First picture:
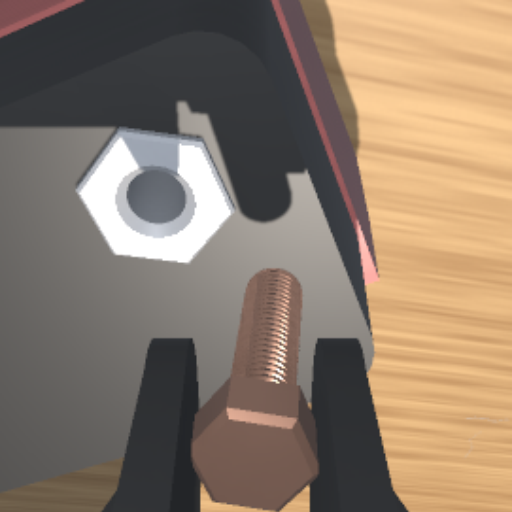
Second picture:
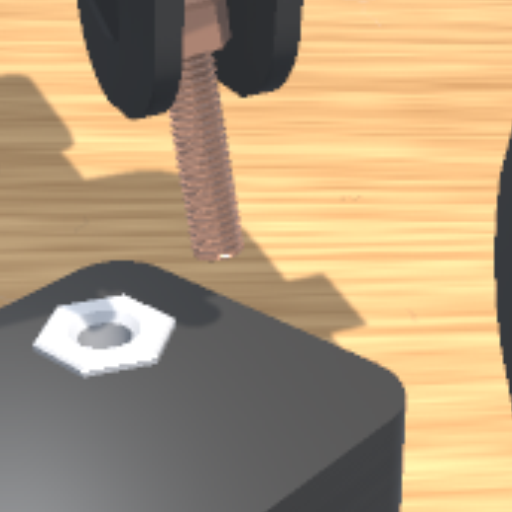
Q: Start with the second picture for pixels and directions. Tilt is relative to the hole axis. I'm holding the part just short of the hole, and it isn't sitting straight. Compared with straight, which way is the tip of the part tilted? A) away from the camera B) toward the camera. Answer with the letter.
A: B

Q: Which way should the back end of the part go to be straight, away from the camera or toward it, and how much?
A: Toward the camera, 6 degrees.

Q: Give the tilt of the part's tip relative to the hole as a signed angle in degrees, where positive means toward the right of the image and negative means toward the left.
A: +7°

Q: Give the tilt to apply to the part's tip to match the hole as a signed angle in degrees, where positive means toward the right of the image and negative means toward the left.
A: -7°

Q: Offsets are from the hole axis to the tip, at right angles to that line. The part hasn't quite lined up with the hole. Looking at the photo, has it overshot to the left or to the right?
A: It has overshot to the right.
